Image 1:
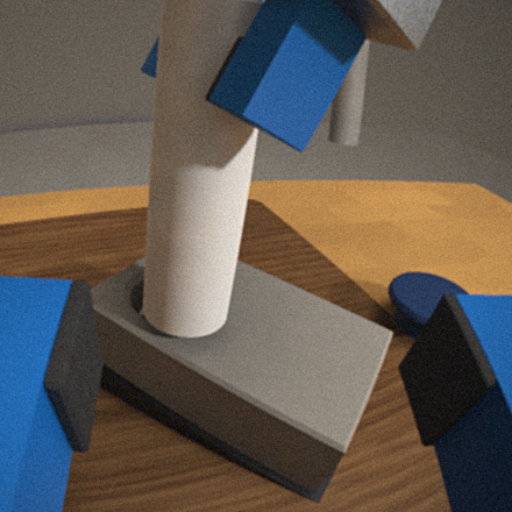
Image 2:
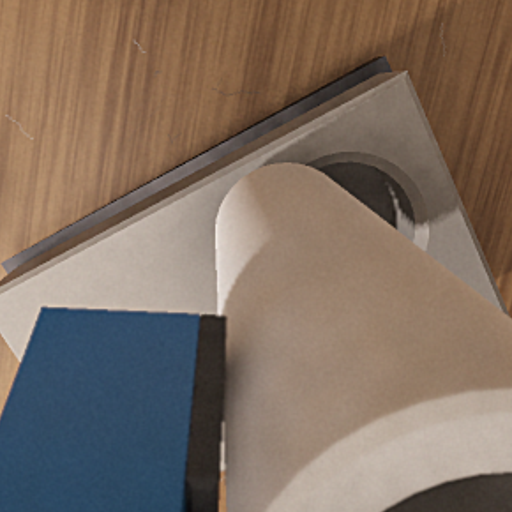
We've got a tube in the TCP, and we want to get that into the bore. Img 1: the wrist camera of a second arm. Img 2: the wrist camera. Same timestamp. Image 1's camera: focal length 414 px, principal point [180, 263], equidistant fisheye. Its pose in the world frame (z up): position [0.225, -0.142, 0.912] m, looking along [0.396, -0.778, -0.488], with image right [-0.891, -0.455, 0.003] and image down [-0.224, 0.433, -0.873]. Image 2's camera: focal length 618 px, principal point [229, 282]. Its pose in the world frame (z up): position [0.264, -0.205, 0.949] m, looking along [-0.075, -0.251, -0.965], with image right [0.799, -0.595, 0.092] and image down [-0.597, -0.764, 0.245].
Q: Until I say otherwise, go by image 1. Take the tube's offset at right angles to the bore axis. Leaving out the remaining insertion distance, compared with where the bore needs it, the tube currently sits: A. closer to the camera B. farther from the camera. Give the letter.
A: A

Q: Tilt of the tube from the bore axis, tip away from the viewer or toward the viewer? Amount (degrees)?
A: Toward, 2°

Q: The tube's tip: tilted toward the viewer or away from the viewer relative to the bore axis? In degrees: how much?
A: Toward, 2°

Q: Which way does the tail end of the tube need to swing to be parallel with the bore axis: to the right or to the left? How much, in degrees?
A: Right, 1°

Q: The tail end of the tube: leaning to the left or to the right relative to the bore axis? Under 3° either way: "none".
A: none

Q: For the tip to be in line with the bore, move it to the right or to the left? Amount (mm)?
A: Left, 5 mm

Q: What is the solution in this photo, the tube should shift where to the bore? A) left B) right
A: A
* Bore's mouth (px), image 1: [171, 293]
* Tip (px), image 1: [185, 309]
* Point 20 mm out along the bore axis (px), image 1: [177, 239]
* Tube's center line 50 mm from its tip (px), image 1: [203, 141]
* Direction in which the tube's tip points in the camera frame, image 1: [-0.08, 0.86, 0.51]
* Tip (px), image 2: [284, 232]
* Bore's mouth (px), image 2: [346, 235]
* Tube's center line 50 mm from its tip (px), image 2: [341, 343]
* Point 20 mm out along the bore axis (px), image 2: [367, 265]
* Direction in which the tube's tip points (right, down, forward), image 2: [-0.03, -0.30, 0.95]
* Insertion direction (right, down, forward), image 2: [0.01, -0.30, 0.95]
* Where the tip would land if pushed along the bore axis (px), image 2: [283, 229]
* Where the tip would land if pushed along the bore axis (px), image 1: [184, 317]
